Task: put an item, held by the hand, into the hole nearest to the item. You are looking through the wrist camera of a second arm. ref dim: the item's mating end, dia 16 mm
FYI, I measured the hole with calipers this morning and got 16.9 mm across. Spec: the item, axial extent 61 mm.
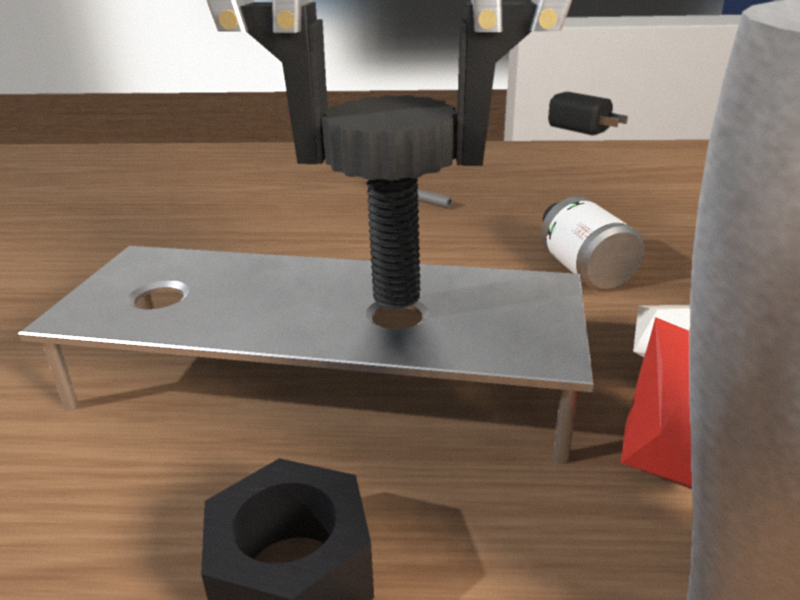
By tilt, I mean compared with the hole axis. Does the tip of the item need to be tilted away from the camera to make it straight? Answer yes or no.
no

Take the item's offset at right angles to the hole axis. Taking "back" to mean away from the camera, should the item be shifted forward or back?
forward
